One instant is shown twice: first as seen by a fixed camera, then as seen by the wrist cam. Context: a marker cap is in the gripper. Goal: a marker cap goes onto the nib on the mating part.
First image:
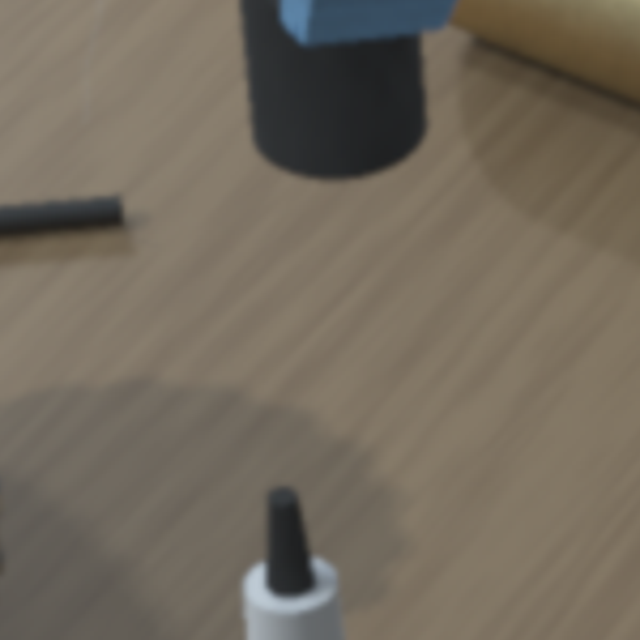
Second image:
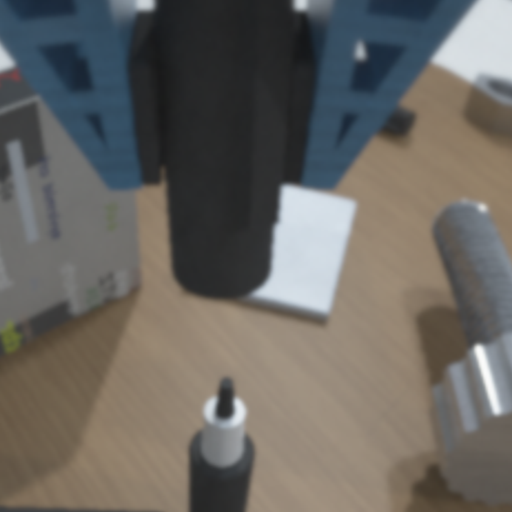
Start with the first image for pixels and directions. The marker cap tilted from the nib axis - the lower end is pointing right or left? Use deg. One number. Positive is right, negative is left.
-0.1

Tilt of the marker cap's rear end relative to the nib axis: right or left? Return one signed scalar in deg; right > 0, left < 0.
0.1

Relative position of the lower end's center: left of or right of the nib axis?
Right

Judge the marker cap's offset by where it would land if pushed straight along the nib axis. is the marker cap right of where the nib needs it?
yes

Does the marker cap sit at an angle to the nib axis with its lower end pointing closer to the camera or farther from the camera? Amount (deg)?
Farther, 2.3°
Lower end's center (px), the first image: (340, 132)
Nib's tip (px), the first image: (282, 495)
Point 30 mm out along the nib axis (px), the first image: (248, 154)
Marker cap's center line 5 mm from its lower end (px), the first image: (335, 73)
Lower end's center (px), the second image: (221, 267)
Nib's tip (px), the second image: (226, 382)
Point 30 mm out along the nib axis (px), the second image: (237, 243)
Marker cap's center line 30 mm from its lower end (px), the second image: (221, 43)
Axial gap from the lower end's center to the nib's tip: 31 mm
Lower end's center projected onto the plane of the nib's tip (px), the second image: (214, 412)
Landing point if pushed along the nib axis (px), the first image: (370, 484)
